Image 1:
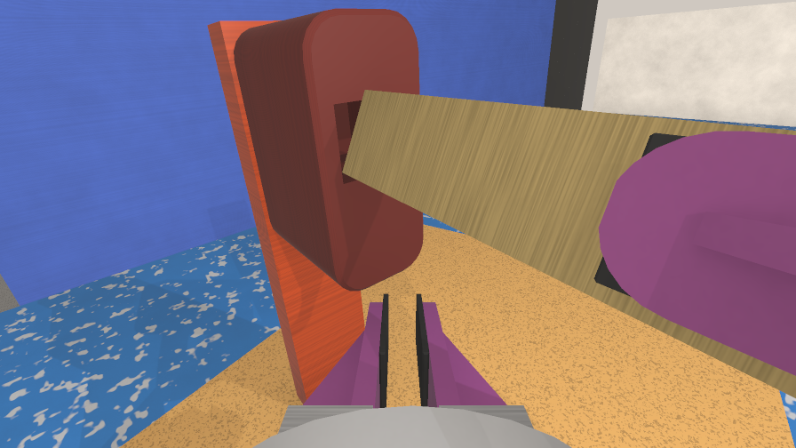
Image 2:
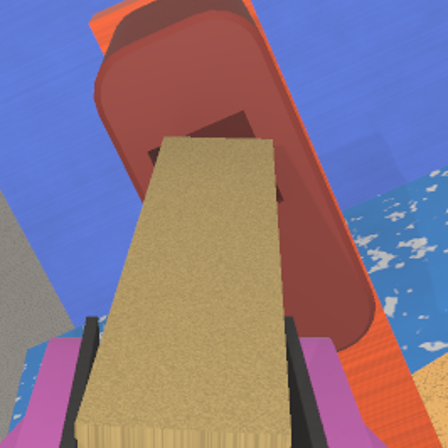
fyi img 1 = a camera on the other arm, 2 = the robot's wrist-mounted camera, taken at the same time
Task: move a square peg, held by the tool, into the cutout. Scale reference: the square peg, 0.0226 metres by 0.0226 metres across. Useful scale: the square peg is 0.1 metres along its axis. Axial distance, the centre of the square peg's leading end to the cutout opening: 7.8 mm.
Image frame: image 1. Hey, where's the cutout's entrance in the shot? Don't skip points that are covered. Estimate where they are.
[371, 138]
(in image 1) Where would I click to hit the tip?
[386, 142]
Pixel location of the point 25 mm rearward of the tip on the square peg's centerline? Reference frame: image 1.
[443, 159]
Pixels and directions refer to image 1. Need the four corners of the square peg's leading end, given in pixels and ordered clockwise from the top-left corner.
[364, 89], [427, 115], [405, 187], [342, 172]
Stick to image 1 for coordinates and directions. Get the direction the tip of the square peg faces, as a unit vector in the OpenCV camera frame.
[-0.55, -0.33, 0.77]
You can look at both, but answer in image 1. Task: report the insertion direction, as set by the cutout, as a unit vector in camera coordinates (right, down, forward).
[-0.62, -0.31, 0.72]
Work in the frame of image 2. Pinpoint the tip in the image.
[217, 188]
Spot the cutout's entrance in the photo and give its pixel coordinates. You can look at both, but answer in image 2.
[216, 176]
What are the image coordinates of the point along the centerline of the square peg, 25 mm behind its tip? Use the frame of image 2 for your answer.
[212, 236]
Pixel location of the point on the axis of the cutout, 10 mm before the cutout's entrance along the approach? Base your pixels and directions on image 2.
[218, 191]
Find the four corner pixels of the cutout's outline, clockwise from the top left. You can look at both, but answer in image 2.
[146, 151], [243, 110], [284, 200], [189, 240]
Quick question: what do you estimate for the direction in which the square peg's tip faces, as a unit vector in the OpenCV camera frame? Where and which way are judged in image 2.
[0.08, -0.32, 0.94]
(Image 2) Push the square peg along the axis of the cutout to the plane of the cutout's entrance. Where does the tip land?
[215, 176]
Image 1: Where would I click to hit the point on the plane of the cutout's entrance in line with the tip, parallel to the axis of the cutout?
[371, 139]
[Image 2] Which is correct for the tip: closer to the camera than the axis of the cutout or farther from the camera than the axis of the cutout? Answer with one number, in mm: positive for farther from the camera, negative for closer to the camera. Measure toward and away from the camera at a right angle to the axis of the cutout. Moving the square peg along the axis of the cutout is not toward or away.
0.0
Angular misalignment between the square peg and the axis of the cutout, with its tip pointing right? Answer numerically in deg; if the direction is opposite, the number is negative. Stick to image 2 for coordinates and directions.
5
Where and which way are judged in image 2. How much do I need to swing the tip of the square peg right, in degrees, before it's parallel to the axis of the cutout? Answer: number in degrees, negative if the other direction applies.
-5
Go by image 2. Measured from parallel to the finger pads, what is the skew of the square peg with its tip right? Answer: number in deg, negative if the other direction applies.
5
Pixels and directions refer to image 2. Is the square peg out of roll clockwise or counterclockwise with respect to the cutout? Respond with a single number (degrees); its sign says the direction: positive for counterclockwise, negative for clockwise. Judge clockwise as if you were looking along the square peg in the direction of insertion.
-24
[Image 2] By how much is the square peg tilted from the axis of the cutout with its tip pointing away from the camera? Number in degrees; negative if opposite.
-1
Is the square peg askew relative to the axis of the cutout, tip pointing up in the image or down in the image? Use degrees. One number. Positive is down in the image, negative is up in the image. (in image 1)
-2
